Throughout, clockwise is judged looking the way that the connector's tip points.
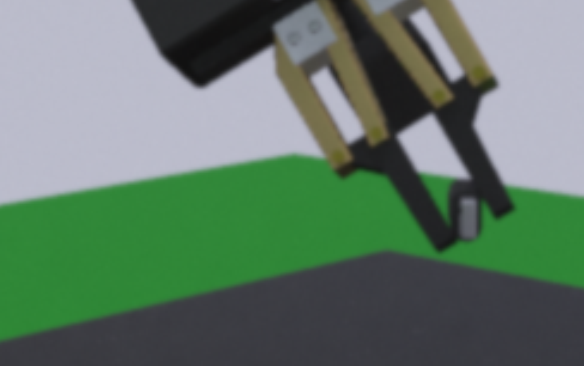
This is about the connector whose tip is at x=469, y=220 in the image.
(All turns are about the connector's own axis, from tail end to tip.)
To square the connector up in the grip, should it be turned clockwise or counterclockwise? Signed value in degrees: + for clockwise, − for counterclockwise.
31
